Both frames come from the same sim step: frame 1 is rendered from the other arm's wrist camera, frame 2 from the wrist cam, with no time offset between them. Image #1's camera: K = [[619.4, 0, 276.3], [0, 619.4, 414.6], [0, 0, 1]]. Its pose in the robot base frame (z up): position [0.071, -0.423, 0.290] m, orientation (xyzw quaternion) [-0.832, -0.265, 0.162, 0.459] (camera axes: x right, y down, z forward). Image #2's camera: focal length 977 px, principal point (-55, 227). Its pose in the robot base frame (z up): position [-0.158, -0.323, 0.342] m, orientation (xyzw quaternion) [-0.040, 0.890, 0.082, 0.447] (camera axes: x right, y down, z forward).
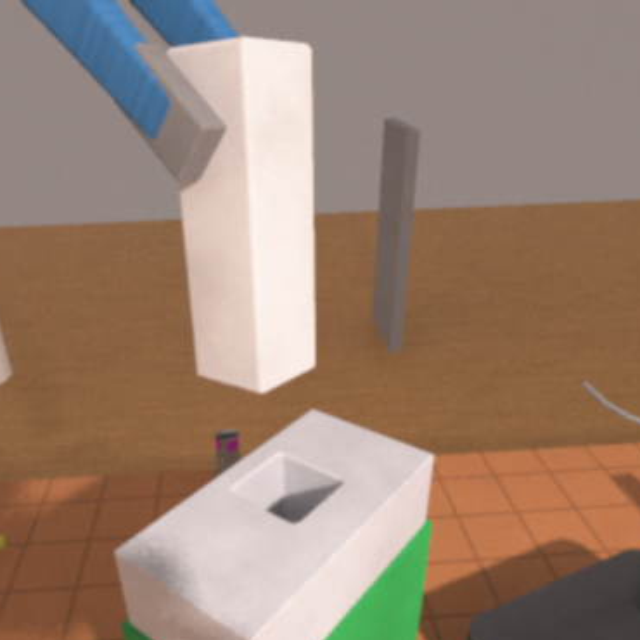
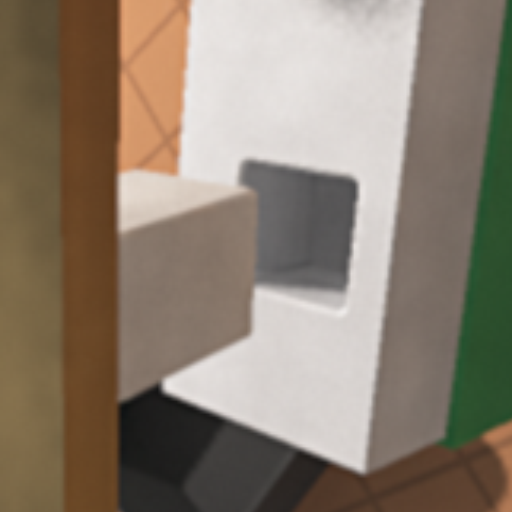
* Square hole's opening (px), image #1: (287, 485)
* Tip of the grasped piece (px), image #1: (256, 372)
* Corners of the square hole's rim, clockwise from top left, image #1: (230, 490), (280, 452), (344, 480), (295, 523)
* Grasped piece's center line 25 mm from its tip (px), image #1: (252, 296)
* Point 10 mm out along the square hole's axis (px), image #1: (287, 462)
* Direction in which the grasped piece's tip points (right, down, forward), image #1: [0.04, 0.90, 0.43]
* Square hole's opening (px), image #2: (290, 234)
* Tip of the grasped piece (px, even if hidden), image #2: (192, 250)
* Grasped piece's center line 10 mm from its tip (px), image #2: (160, 262)
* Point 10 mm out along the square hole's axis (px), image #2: (263, 239)
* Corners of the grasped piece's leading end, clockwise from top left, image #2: (139, 174), (255, 194), (249, 330), (138, 298)
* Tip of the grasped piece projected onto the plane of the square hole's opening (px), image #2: (327, 224)
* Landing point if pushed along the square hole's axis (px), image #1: (262, 481)
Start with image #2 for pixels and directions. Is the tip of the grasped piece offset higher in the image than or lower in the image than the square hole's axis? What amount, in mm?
Higher, 0.6 mm
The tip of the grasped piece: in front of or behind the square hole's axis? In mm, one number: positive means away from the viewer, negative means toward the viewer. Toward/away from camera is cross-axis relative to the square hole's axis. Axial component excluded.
-9.4
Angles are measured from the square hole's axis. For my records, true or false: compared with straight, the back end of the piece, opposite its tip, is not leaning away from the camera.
True
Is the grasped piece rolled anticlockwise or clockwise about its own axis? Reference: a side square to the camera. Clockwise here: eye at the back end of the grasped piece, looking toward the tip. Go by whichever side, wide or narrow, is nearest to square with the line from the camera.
Clockwise
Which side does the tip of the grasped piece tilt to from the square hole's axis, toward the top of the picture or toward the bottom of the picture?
Up
